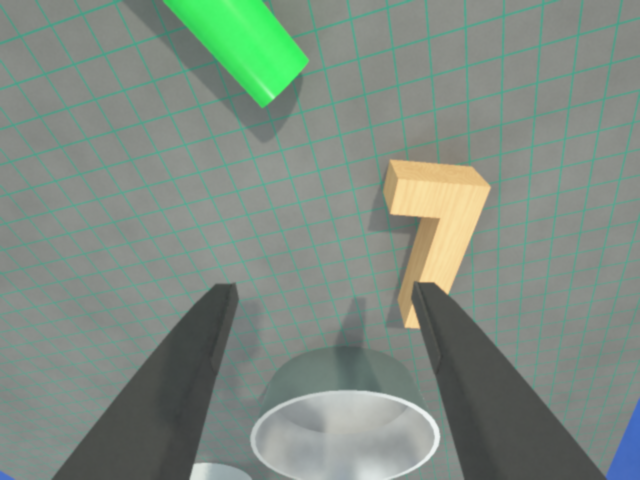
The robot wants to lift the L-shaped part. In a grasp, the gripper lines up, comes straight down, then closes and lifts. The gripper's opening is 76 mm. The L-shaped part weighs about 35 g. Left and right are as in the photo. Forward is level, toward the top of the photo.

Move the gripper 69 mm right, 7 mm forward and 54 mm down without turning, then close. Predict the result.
It's held firmly, and lifts cleanly.

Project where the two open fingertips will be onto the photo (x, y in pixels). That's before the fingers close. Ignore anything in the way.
(379, 215) and (517, 213)
